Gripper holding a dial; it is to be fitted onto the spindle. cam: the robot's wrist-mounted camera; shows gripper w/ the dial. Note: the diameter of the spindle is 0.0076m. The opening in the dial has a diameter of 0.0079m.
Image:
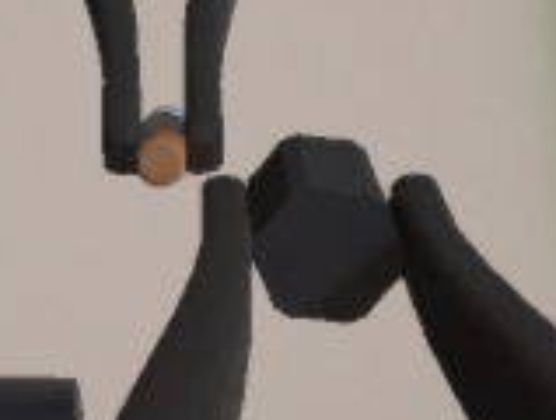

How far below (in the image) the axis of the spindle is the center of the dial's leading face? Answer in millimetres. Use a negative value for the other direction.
4.6
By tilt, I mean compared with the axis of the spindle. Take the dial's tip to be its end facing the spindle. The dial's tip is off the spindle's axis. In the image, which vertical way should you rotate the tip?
Down
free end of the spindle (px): (159, 162)
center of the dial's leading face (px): (314, 195)
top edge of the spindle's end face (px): (159, 142)
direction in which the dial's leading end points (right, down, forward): [0.04, -0.33, 0.94]
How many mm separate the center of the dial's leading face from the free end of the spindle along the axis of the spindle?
Unclear when looking along the axis: roughly 0 to 14 mm. A look from the side would help.
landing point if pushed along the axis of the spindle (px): (312, 193)
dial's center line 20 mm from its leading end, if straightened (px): (329, 209)
